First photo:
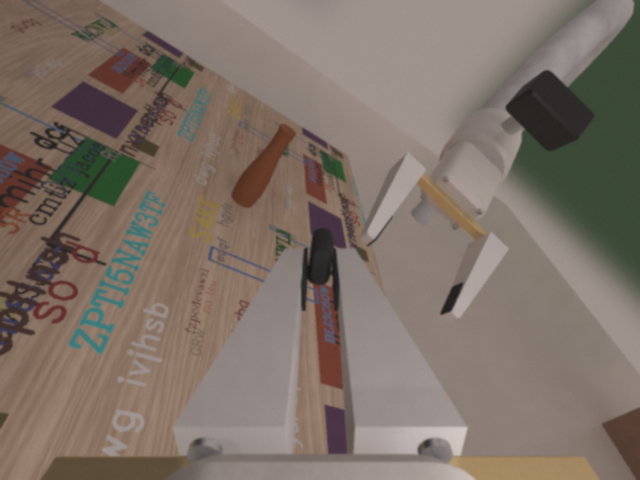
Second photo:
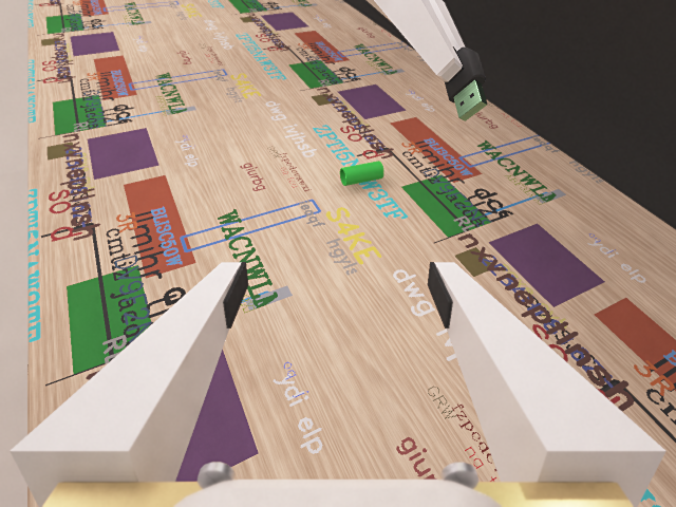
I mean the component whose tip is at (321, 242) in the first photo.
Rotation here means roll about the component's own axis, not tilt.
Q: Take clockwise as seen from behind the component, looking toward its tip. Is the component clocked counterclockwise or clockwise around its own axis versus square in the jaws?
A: Clockwise
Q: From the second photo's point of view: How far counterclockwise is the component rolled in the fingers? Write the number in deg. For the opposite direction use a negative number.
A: 7
